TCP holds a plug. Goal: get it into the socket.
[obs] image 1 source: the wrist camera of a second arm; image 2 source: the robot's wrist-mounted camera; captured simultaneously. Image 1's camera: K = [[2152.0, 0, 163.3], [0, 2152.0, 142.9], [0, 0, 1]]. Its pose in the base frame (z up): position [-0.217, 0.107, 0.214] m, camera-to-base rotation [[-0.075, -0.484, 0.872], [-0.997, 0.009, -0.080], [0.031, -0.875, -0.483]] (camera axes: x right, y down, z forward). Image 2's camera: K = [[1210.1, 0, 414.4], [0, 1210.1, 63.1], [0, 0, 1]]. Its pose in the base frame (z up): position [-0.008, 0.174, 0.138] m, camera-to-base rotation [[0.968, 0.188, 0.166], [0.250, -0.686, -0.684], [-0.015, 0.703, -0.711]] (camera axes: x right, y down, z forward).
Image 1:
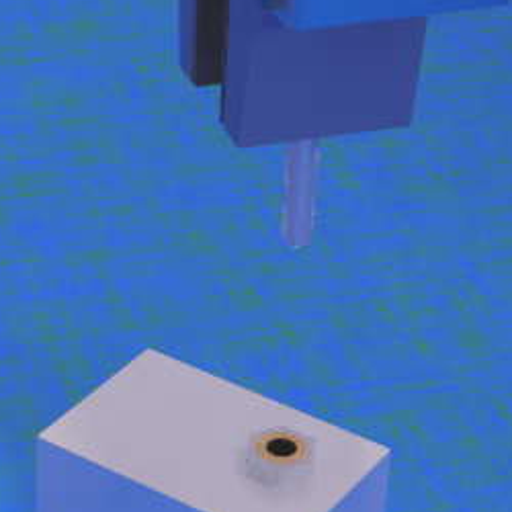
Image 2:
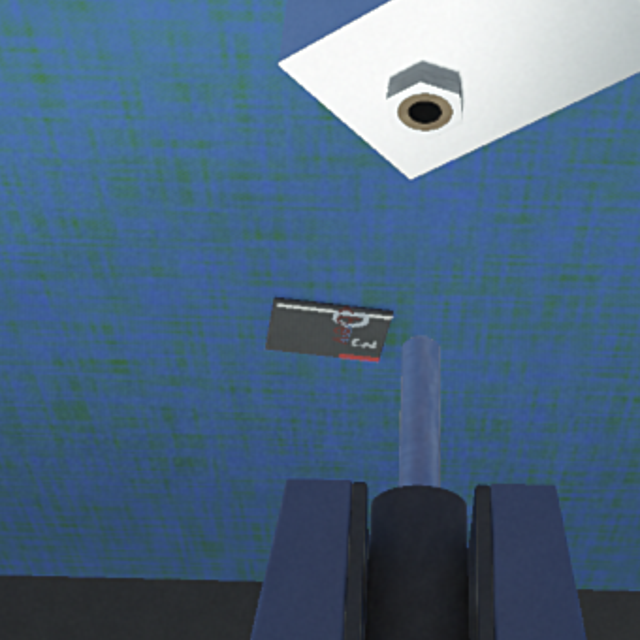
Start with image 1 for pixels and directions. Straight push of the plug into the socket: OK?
Yes. It's lined up and straight, so guide it straight in.

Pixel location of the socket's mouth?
(281,447)

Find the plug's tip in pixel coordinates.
(296,241)

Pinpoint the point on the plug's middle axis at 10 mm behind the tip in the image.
(301,175)

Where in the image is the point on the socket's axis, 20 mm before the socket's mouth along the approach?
(290,326)

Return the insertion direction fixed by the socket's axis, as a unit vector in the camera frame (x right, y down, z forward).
[-0.03, 0.88, 0.48]

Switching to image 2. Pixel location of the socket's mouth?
(424,112)

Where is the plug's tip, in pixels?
(421,342)

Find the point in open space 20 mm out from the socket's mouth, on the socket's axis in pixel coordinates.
(423,241)

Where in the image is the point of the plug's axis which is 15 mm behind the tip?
(419,477)

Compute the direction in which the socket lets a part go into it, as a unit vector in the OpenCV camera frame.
[0.01, -0.70, 0.71]

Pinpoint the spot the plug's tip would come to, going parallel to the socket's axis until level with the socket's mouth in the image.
(424,112)

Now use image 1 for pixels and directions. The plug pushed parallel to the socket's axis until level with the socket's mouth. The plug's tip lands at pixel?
(281,448)
